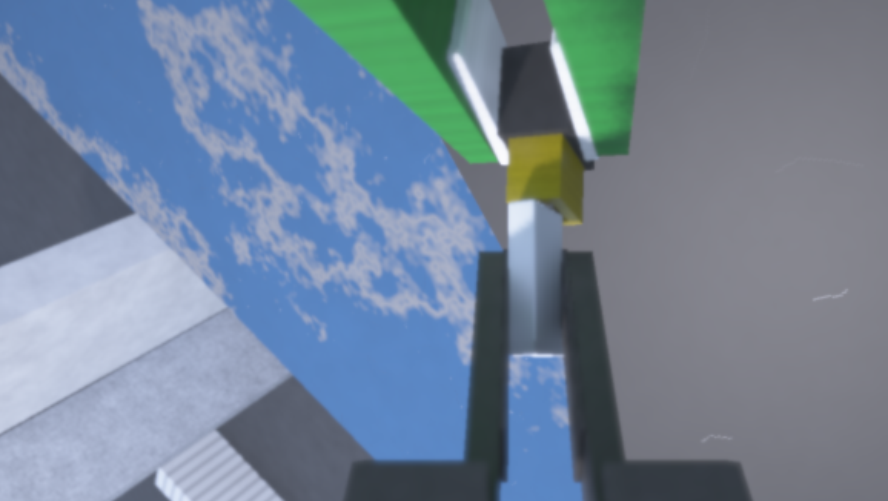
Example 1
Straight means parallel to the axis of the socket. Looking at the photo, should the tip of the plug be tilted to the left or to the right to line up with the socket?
To the right.
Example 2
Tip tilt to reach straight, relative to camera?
3° away from the camera.
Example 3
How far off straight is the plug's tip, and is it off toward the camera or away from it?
3°, toward the camera
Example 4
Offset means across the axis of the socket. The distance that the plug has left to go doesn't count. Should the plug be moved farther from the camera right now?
Yes
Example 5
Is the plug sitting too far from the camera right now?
No
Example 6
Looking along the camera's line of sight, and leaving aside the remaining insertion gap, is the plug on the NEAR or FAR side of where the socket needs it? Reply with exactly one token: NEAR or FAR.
NEAR
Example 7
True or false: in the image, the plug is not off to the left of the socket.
False
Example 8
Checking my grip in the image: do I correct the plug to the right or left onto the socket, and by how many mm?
Right, 1.6 mm
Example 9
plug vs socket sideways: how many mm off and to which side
1.6 mm, left
